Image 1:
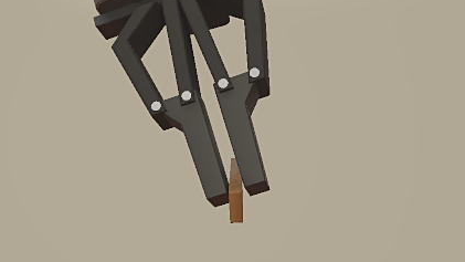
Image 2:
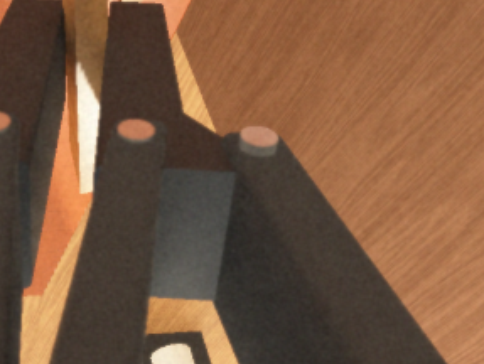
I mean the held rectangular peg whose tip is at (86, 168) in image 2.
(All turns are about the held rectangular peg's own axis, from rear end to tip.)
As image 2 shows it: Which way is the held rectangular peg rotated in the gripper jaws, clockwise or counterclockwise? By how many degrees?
15° counterclockwise
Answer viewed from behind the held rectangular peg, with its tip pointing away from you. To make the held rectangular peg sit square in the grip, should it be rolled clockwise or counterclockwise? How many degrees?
15° clockwise
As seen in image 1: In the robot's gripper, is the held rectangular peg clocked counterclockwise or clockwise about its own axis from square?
Clockwise
